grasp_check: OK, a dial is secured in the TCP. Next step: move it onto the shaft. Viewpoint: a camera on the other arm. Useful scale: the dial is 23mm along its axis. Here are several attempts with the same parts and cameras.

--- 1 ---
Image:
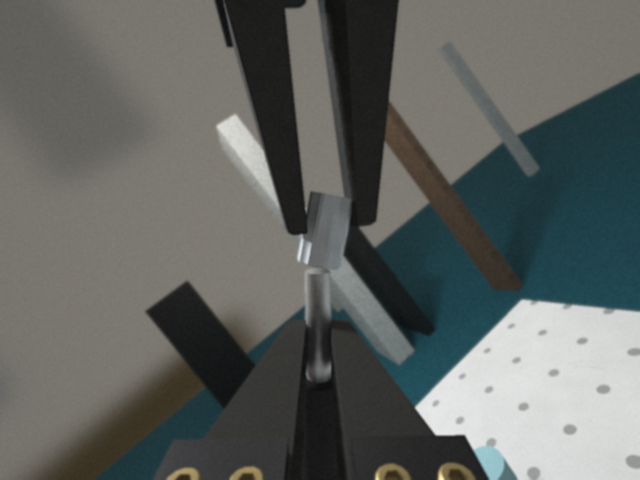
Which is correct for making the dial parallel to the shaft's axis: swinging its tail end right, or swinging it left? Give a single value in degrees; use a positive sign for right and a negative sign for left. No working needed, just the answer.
-12
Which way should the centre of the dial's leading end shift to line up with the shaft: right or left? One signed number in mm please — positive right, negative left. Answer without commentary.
-0.4
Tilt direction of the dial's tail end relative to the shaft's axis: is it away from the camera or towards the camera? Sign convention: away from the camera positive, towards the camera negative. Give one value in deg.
2
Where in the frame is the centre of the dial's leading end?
(318, 263)
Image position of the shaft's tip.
(317, 271)
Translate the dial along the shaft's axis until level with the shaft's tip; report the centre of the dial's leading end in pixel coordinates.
(318, 269)
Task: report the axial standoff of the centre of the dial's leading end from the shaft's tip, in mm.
2.1 mm

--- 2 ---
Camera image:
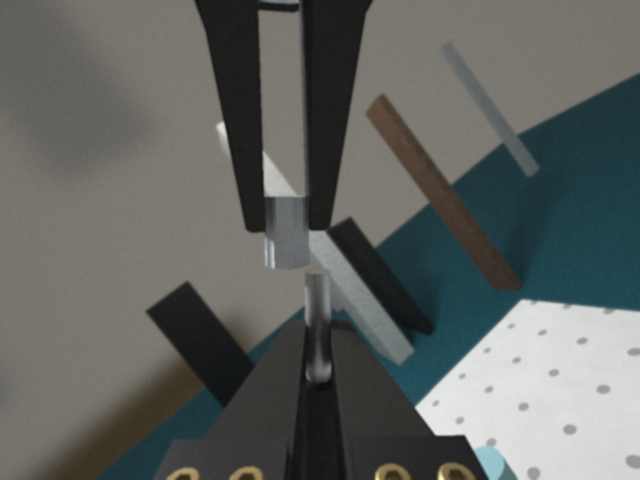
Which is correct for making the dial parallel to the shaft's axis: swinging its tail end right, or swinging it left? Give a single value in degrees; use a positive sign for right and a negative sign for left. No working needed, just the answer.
0
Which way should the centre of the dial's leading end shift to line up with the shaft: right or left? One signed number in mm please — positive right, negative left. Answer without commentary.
10.0
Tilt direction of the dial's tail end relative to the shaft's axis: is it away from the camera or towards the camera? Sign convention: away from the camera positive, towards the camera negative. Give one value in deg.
0
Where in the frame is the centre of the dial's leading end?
(287, 264)
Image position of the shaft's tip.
(317, 271)
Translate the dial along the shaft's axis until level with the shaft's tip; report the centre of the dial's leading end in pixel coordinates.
(287, 269)
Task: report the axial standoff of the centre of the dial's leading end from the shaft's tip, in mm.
1.5 mm

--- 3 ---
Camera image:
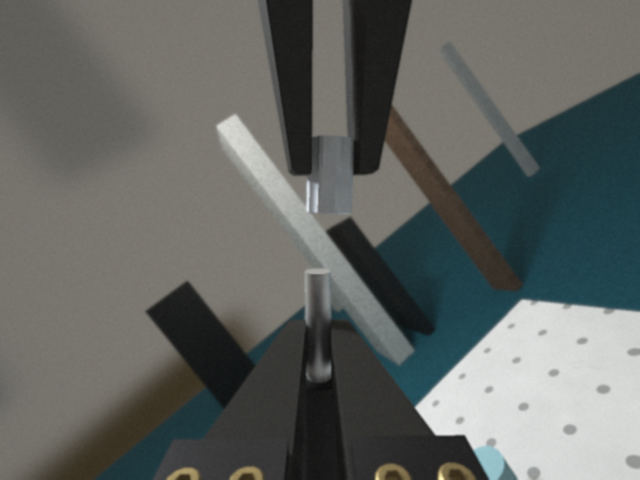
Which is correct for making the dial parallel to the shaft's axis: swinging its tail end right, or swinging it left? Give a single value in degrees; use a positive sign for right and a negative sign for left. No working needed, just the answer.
-2
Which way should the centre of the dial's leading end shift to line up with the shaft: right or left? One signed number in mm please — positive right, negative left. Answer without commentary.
-3.9
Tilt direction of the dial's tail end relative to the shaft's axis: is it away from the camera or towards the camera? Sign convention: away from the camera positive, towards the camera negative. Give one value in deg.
0
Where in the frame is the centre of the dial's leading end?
(328, 212)
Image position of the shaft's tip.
(317, 271)
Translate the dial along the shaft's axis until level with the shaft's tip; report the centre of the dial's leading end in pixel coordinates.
(329, 270)
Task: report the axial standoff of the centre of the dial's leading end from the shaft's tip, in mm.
19.2 mm

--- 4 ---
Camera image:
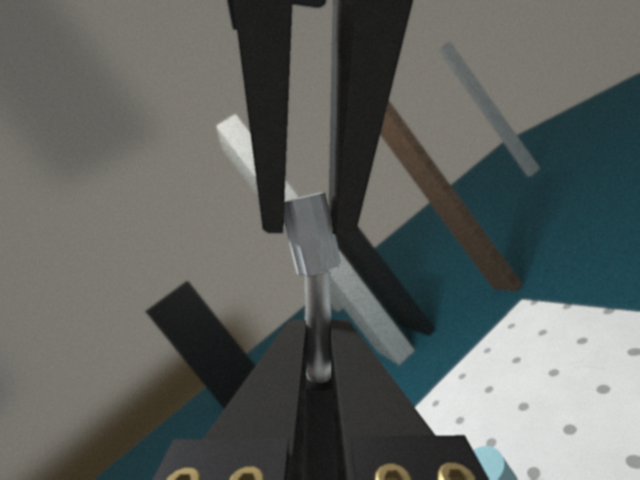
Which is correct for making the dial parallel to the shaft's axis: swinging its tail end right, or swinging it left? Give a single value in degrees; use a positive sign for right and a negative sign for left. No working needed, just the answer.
13
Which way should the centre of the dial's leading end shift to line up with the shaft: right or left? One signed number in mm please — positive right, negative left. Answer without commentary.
-0.4
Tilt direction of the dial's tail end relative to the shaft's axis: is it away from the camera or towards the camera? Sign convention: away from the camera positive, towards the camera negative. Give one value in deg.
-2
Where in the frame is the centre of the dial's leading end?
(318, 267)
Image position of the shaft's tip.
(317, 271)
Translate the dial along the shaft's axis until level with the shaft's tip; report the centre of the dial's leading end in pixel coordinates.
(319, 273)
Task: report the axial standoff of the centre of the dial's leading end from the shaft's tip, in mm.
1.7 mm
